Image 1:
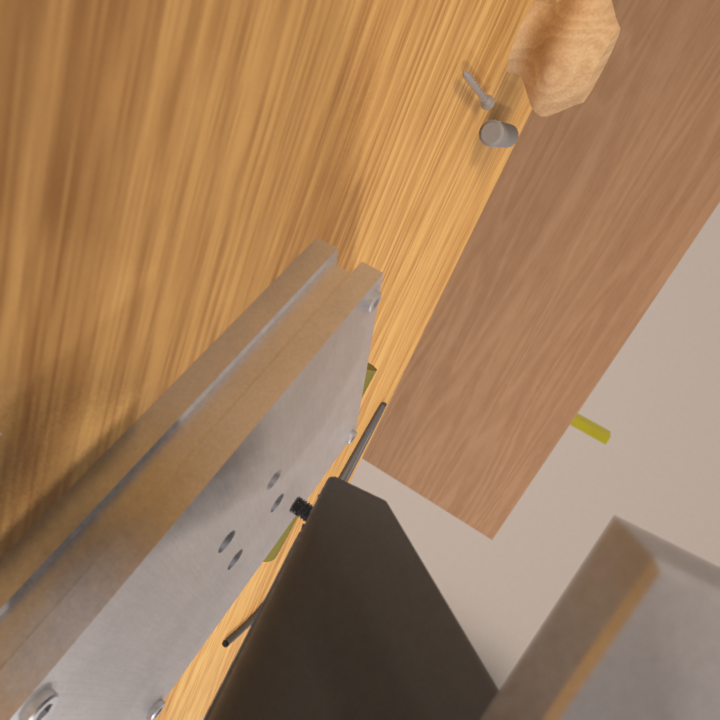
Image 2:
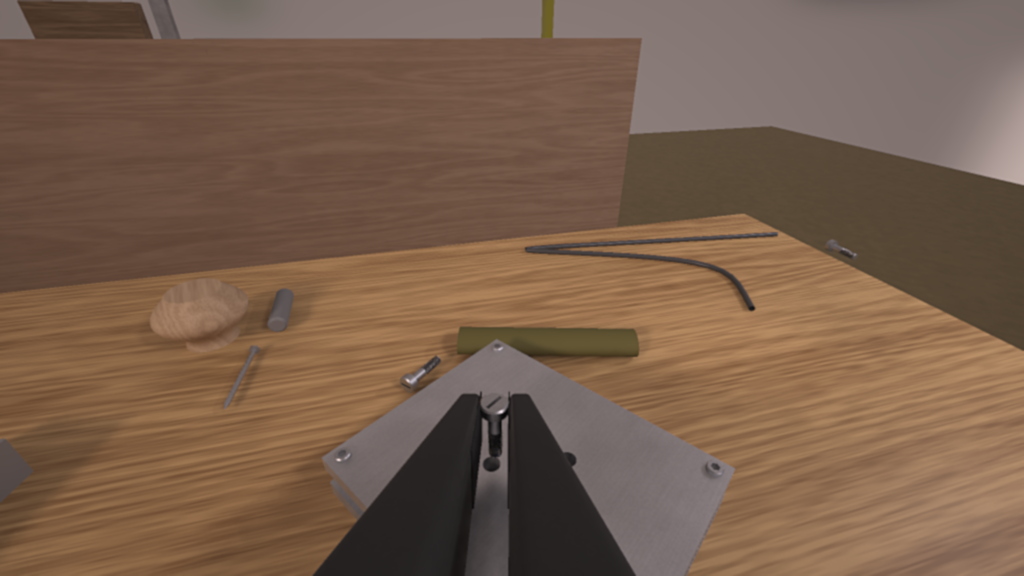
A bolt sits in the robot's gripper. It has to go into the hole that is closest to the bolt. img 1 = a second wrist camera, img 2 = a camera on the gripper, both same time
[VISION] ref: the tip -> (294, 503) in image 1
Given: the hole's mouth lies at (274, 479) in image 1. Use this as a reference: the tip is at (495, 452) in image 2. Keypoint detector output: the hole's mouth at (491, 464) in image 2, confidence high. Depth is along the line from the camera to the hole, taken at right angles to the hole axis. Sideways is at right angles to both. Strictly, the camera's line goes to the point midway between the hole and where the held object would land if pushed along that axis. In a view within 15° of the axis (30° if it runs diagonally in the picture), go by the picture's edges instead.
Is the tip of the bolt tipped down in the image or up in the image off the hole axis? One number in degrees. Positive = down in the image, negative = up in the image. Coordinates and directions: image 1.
0

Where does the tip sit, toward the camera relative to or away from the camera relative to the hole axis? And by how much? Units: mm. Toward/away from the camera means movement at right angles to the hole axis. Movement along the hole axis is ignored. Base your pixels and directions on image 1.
Toward, 0.8 mm

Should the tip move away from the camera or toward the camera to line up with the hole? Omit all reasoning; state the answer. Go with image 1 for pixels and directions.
Away

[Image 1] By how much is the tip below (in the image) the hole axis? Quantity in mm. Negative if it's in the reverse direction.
2.2
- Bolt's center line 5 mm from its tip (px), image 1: (309, 513)
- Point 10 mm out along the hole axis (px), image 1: (304, 499)
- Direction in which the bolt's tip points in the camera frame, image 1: [-0.84, -0.49, 0.23]
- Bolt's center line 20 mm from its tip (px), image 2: (494, 411)
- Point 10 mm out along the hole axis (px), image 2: (490, 445)
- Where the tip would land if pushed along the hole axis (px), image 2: (496, 468)
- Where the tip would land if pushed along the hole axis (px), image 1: (268, 486)

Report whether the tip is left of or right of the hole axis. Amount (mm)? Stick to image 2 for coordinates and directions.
Right, 1.5 mm
